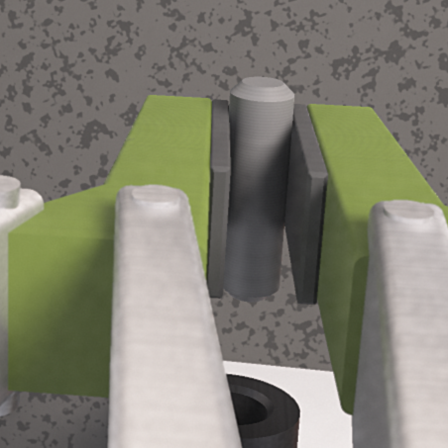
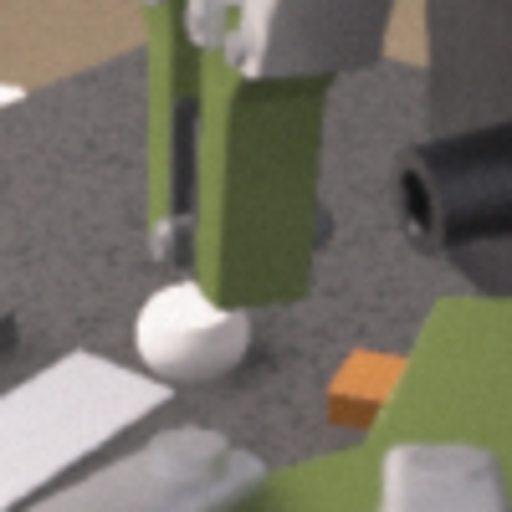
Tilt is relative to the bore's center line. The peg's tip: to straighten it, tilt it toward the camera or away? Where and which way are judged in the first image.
Toward, by 8°.

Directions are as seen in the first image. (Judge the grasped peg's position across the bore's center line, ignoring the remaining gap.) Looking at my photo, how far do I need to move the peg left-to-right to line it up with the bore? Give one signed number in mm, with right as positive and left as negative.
-1.7 mm

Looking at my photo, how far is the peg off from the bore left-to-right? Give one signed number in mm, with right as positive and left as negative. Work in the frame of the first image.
+1.7 mm

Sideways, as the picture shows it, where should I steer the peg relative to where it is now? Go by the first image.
Further left
